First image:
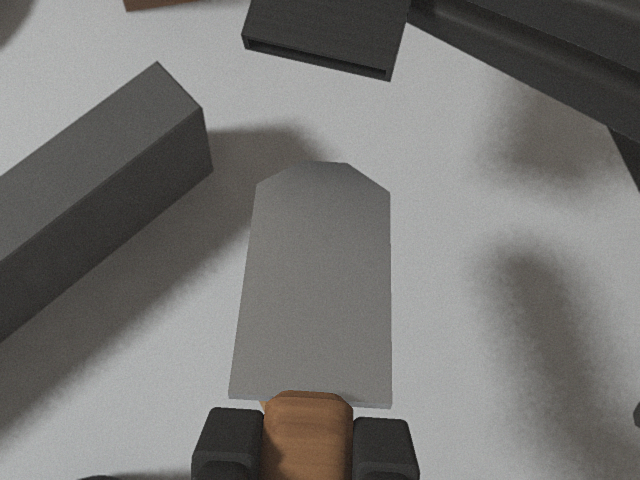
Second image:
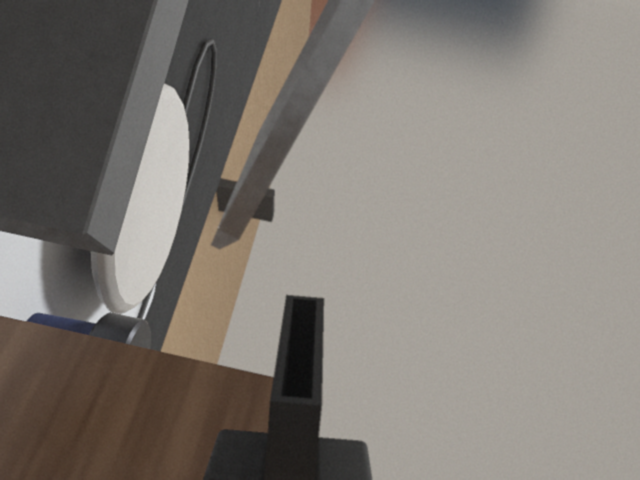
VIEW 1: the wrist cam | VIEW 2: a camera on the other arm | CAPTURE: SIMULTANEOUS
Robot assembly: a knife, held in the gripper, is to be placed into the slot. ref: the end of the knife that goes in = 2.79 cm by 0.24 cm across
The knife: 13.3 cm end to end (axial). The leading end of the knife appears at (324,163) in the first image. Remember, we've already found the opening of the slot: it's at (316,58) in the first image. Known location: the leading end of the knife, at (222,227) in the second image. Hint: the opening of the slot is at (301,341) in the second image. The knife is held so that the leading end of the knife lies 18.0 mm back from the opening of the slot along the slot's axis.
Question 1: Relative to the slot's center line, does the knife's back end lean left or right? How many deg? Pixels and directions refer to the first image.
8° right
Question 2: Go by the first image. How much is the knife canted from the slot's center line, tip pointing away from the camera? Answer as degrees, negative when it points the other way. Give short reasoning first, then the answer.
If it were straight, the knife would be seen about 73° from end-on
It's seen about 48° from end-on
Its back end leans 73 - 48 = 25° toward the camera, so its tip points away from the camera
So: +25
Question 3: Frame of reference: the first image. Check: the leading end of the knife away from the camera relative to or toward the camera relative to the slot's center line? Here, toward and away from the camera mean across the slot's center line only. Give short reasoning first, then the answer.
The first image: tip at (324,163), slot at (316,58)
The second image: tip at (222,227), slot at (301,341)
Let g be the gap along the axis, d the offset away from the first image's camera, and s the offset to the right in the first image
s ≈ 7.7 mm
In the first image it looks 20.5 mm out along the axis: 0.9 g + 0.43 d - 0.01 s = 20.5
In the second image it looks -10.9 mm across the axis (right is positive): -0.99 d - 0.13 s = -10.9
Solving: g = 18.1 mm, d = 10.0 mm
So: away
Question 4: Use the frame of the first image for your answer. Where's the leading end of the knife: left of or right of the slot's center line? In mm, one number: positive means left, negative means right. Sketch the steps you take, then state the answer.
Tip at (324,163), slot at (316,58)
Gap along the axis ≈ 18.0 mm
Pushed straight in, it lands at (345,87)
Its miss has a component of 35.8 px right
Scale that way ≈ 4.67 px/mm
Offset = 35.8 / 4.67 = 7.7 mm
So: -7.7
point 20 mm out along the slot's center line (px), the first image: (291,148)
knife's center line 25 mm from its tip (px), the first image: (318,258)
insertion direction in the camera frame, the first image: [0.26, -0.95, 0.18]
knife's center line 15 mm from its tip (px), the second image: (277,128)
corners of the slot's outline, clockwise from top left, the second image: (293,298), (316,300), (312,398), (280,396)
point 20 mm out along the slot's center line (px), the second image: (312,206)
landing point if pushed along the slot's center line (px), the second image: (217,356)
